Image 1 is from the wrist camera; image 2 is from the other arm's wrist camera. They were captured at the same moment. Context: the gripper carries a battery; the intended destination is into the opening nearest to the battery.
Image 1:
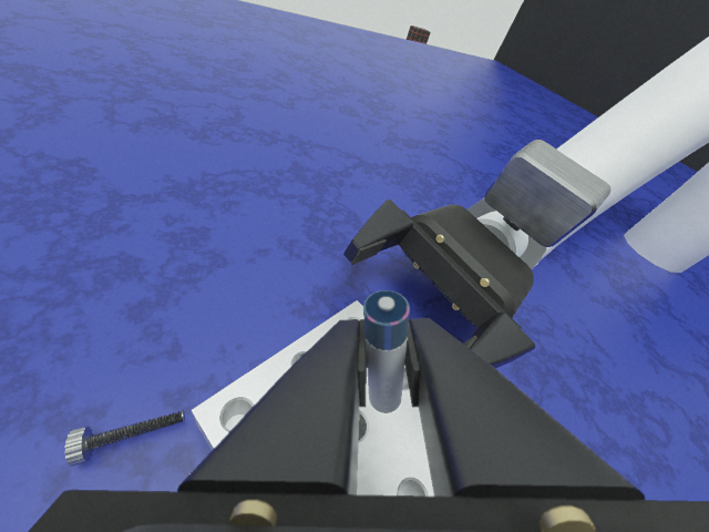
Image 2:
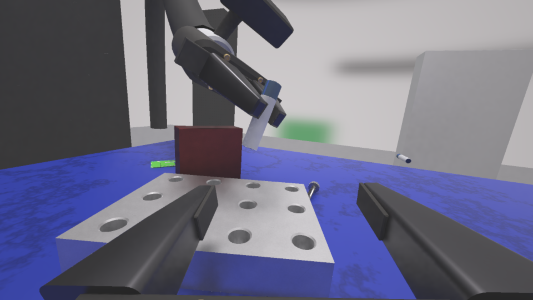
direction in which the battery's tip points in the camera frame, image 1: [0.06, 0.75, 0.66]
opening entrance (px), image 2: [247, 204]
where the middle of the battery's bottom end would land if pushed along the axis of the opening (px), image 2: [246, 202]
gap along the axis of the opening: 3.91 cm
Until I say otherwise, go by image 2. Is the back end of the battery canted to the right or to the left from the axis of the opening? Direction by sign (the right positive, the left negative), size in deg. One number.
18
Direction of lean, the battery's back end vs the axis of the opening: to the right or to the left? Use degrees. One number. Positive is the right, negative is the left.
18
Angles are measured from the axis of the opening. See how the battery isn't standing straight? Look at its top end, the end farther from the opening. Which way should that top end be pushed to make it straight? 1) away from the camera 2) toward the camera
2
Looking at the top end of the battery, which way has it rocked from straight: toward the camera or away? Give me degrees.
Away from the camera, 7°
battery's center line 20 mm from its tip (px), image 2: [260, 118]
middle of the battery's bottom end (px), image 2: [249, 147]
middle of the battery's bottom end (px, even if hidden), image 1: [385, 397]
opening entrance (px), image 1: [354, 425]
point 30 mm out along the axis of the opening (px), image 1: [376, 400]
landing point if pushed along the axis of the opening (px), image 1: [353, 430]
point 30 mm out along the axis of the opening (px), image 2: [250, 161]
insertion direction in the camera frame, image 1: [-0.26, 0.66, 0.71]
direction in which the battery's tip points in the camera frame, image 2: [-0.37, 0.93, 0.06]
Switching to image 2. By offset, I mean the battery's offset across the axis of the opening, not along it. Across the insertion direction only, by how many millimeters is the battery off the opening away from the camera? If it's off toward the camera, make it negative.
+1.7 mm
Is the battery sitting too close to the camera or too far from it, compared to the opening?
Too far
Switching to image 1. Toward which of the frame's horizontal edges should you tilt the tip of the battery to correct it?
Toward the top edge
